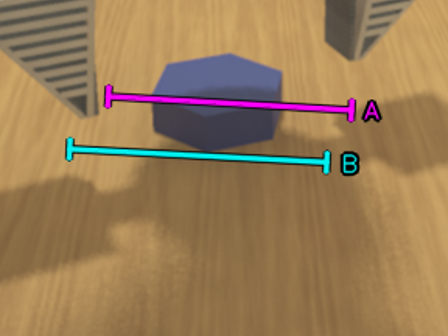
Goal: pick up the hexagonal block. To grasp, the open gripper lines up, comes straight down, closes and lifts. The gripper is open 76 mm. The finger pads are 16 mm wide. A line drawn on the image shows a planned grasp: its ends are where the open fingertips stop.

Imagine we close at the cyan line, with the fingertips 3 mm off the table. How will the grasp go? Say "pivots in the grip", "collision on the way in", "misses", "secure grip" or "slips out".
slips out
